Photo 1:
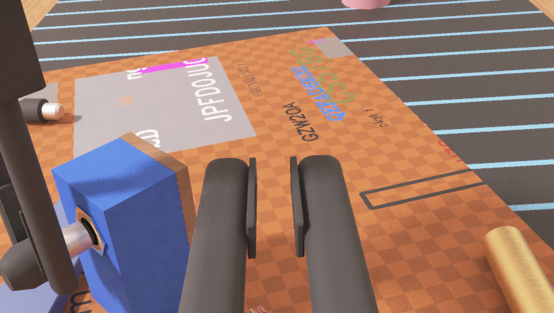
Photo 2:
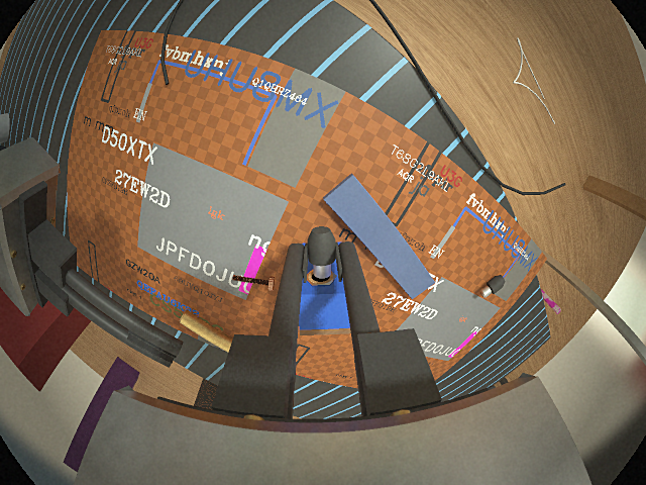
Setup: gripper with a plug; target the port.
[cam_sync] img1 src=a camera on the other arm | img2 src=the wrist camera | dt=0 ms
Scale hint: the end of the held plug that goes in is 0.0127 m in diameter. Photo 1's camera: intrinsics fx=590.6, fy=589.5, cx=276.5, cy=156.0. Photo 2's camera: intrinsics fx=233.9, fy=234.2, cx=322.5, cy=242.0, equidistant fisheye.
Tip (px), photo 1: [88, 232]
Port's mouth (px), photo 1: [89, 231]
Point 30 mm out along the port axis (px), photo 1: [20, 269]
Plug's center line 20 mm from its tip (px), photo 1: [43, 256]
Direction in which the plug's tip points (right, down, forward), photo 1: [0.72, -0.41, 0.56]
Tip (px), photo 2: [322, 275]
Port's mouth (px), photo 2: [320, 276]
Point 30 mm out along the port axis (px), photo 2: [319, 238]
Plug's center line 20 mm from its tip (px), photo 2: [321, 251]
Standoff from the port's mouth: 0 mm
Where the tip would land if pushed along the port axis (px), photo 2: [322, 275]
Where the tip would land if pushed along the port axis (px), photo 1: [88, 232]
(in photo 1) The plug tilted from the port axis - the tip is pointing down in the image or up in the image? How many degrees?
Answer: 0 deg
